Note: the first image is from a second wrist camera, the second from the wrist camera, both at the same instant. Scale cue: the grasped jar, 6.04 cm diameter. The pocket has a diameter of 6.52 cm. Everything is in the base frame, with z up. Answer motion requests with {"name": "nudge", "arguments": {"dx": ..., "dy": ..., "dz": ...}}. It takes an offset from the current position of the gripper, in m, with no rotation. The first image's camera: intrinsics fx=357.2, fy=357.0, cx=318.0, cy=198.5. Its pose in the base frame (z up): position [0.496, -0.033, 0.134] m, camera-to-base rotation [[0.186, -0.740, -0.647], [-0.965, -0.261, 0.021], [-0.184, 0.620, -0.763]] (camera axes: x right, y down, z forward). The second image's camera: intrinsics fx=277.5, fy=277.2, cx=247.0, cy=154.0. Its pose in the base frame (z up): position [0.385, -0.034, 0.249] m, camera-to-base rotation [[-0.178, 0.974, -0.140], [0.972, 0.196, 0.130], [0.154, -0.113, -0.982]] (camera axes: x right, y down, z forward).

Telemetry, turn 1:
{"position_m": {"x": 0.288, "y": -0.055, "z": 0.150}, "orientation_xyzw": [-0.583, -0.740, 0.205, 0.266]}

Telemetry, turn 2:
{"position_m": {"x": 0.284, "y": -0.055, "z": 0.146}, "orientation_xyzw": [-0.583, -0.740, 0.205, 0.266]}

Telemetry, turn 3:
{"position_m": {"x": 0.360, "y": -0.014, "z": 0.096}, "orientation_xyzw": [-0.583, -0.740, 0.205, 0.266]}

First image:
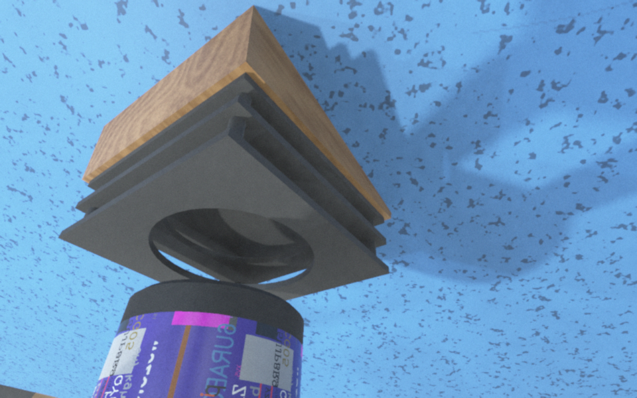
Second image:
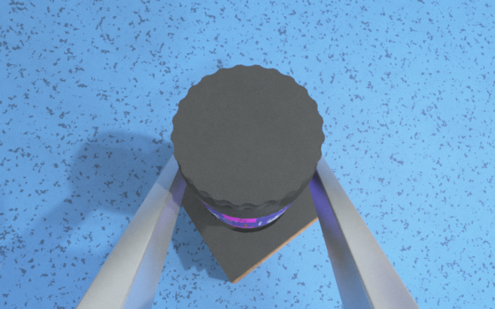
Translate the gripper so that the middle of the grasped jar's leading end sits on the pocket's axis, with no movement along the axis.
{"name": "nudge", "arguments": {"dx": -0.001, "dy": 0.000, "dz": 0.000}}

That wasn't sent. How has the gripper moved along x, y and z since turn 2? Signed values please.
{"x": 0.076, "y": 0.041, "z": -0.050}
